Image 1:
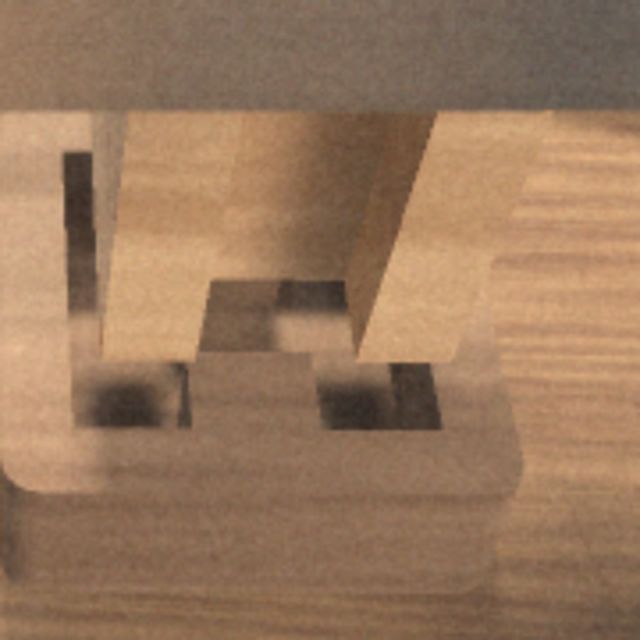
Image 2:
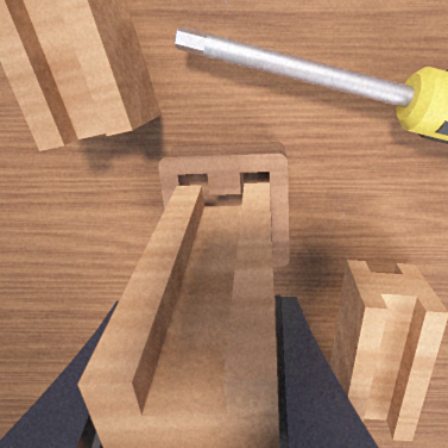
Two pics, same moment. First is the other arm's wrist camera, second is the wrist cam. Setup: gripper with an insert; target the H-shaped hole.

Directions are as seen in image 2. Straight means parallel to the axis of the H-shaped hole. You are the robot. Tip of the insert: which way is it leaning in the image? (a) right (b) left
b

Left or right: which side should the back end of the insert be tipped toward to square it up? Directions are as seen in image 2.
Left

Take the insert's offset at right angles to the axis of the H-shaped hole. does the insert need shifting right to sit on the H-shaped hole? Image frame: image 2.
no

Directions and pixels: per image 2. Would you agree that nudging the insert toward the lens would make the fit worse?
Yes

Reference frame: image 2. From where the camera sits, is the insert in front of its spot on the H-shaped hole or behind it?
in front

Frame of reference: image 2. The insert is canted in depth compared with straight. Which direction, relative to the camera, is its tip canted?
Toward the camera

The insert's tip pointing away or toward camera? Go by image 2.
toward

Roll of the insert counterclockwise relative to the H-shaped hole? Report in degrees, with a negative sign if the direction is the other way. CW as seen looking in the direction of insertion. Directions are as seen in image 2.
0
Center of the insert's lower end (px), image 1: (259, 214)
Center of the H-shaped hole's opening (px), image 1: (240, 281)
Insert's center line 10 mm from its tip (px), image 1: (273, 153)
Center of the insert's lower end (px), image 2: (226, 223)
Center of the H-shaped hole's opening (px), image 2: (226, 215)
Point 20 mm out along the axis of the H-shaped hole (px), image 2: (219, 242)
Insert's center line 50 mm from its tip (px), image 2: (204, 352)
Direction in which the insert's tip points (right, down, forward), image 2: [-0.01, -0.41, 0.91]
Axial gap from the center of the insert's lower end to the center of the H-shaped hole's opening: 9.0 mm
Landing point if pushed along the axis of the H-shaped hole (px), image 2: (229, 212)
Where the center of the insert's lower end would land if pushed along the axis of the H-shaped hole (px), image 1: (250, 273)

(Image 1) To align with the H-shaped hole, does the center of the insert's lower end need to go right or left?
Left

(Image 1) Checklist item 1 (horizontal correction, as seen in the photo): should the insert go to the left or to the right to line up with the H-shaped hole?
Left

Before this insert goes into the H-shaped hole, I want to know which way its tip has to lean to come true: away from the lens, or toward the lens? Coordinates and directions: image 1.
Toward the lens

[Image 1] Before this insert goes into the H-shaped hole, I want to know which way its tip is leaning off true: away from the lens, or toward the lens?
Away from the lens
